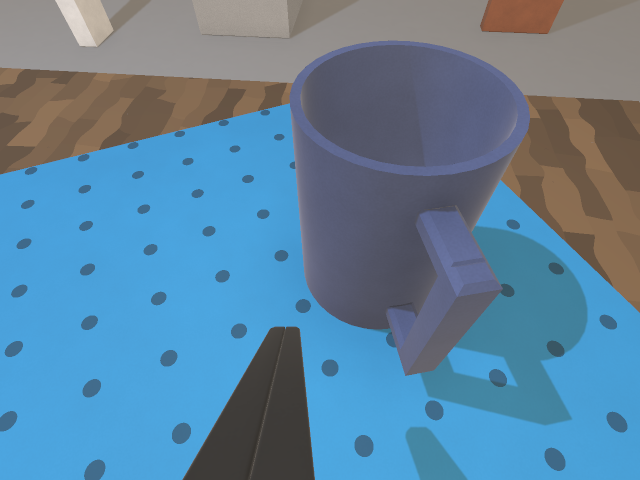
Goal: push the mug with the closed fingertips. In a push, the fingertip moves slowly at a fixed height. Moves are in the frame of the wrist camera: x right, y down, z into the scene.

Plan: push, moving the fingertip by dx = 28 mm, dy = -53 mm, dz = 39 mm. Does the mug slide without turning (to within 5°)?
No.

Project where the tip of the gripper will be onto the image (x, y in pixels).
[370, 167]

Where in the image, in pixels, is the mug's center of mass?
[386, 222]

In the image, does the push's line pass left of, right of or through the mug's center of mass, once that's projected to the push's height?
Left of it
